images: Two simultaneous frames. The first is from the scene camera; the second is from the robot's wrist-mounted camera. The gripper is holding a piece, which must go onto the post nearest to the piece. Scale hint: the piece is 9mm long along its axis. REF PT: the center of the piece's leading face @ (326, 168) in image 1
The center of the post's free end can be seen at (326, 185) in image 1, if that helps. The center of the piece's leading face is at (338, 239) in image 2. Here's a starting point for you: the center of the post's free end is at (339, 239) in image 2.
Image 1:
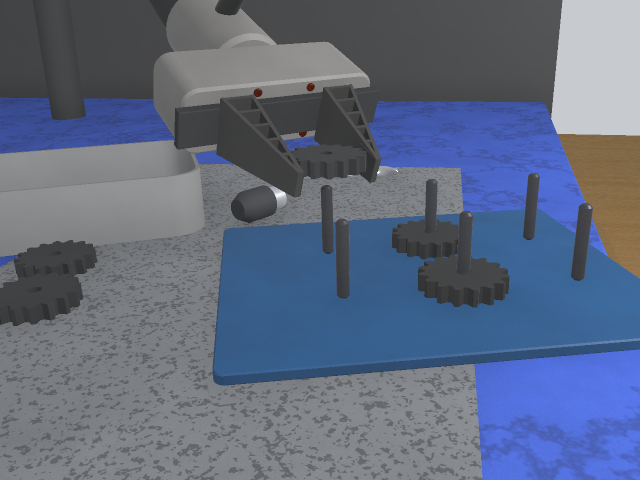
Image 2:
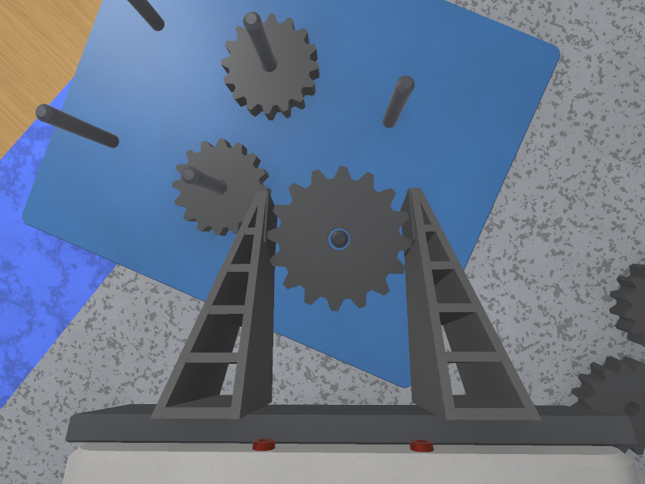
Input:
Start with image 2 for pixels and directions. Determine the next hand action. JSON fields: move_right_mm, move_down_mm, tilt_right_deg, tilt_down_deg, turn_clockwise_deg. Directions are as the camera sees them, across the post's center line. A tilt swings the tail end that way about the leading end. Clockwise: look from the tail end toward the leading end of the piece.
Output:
{"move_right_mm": 0.2, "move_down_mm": 0.1, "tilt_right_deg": 0, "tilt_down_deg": 1, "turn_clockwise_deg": 0}
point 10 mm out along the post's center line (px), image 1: (325, 167)
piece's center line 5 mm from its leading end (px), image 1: (326, 159)
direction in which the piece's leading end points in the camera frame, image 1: [0.02, 0.93, 0.36]
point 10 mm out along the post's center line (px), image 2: (339, 239)
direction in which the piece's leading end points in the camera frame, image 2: [0.04, -0.03, 1.00]
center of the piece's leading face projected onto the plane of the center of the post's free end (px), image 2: (338, 238)
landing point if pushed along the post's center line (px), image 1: (326, 185)
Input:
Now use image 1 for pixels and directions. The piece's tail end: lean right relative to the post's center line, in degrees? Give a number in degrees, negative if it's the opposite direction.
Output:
0.5
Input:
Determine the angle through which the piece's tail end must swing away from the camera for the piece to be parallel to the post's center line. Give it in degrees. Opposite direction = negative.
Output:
0.4
